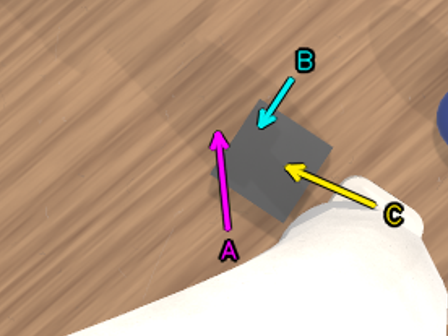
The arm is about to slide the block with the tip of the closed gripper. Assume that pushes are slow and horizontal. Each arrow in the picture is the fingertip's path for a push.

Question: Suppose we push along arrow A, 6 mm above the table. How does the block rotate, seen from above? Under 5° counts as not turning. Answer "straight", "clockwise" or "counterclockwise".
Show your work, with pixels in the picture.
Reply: The push goes from (227, 228) to (218, 134).
In the picture, it goes mostly up.
The center of mass is at (272, 159).
The push's line passes left of the center of mass.
Pushing up, left of the center of mass, turns it clockwise.
Answer: clockwise
